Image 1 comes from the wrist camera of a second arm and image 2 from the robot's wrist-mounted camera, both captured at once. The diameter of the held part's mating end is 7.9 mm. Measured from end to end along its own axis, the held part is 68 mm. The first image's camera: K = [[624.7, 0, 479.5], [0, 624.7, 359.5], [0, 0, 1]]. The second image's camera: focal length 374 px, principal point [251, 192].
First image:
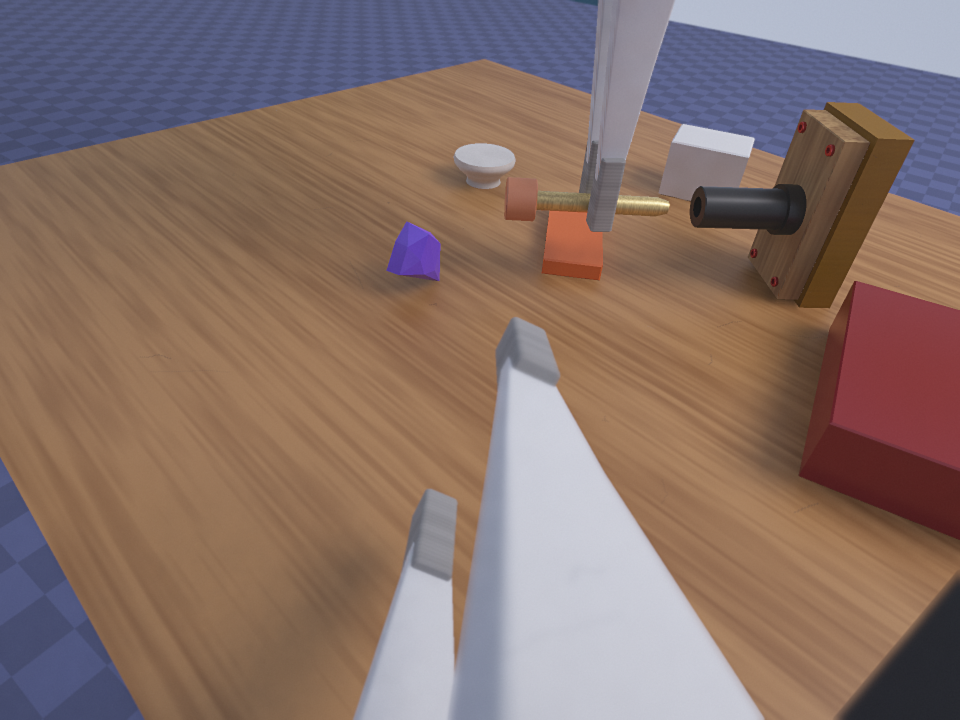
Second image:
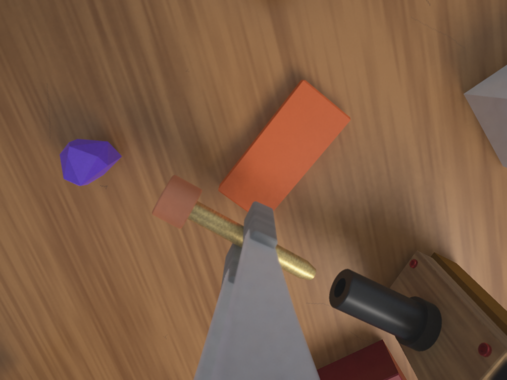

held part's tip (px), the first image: [667, 207]
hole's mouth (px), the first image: [697, 207]
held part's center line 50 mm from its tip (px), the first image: [548, 200]
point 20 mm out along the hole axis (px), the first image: [650, 205]
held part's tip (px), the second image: [312, 274]
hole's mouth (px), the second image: [339, 287]
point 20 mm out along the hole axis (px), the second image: [297, 267]
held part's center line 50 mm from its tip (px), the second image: [204, 216]
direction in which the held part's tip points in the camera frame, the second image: [0.86, 0.48, 0.15]
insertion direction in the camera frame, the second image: [0.89, 0.43, 0.14]
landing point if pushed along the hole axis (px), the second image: [339, 286]
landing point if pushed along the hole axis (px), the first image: [696, 208]
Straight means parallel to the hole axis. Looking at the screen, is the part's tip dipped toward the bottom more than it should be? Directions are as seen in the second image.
Yes
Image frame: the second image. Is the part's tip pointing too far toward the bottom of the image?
Yes
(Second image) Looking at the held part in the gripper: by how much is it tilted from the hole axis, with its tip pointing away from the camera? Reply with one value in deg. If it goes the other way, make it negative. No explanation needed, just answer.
1
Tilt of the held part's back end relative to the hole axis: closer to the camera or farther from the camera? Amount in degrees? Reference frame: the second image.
closer, 1 degree
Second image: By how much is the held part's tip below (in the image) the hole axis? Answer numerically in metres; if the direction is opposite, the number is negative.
0.000
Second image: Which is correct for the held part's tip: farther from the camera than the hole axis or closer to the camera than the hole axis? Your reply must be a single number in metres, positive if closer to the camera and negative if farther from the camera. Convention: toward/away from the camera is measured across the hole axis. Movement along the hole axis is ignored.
-0.001
